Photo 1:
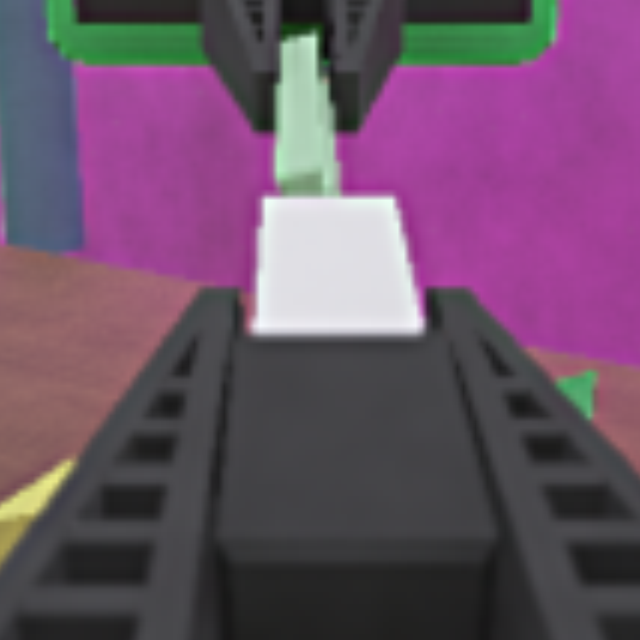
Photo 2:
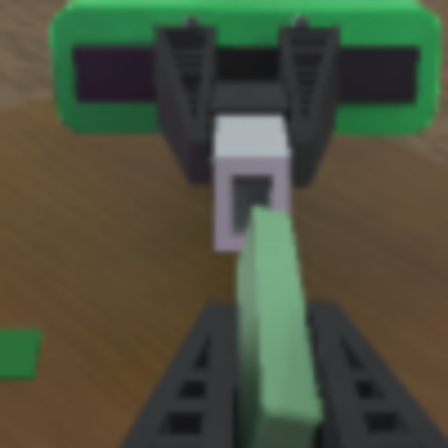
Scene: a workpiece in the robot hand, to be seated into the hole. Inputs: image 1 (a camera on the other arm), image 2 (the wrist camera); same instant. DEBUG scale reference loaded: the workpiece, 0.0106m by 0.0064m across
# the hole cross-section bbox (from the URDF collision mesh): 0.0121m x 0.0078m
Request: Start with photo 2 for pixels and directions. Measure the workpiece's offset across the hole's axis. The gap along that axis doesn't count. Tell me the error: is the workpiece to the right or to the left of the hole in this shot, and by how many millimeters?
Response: To the right, 1.8 millimeters
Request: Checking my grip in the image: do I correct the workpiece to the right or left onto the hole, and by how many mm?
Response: Left, 1.8 mm
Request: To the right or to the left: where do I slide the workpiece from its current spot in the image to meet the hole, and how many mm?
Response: To the left, 1.8 mm
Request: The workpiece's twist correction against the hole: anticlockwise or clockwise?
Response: The twist correction is anticlockwise.
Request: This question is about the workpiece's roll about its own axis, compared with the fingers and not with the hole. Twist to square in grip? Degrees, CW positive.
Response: -15°
